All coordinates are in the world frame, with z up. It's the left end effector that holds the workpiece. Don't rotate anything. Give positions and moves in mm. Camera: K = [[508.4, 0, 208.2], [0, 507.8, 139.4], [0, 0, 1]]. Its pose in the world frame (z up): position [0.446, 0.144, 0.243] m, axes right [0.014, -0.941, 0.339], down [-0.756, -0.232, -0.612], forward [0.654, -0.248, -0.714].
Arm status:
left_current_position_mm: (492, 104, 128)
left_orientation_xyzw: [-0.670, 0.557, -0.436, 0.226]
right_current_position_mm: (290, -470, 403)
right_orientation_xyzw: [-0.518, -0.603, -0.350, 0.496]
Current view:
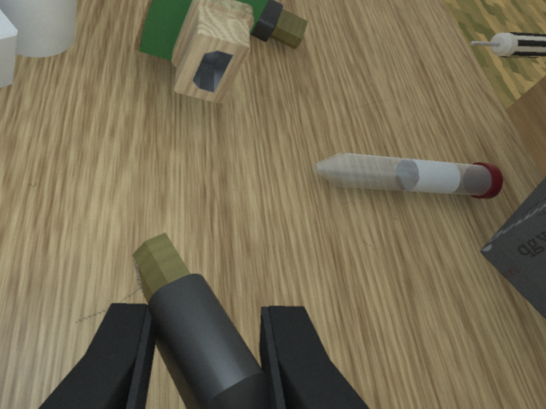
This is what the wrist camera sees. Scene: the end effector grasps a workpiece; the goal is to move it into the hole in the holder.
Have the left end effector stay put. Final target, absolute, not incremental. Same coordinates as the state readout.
(492, 104, 128)

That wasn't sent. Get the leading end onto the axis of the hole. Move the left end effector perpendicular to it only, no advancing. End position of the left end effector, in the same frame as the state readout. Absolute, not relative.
(492, 88, 127)
